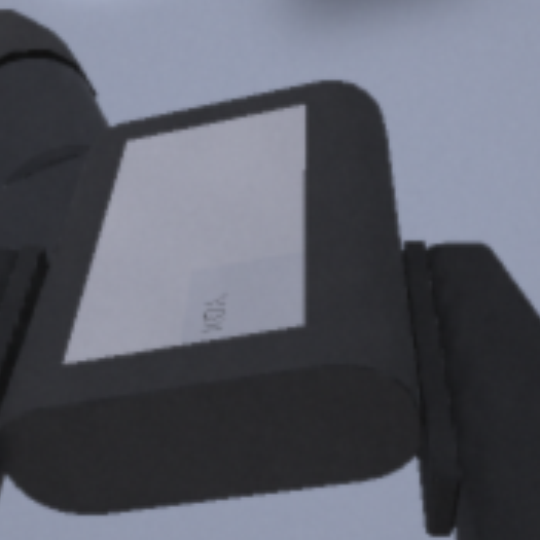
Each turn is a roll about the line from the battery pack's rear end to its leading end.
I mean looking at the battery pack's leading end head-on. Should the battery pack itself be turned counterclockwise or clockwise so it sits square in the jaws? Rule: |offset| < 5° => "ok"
Counterclockwise
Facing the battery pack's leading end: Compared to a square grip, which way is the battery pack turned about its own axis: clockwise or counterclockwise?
Clockwise
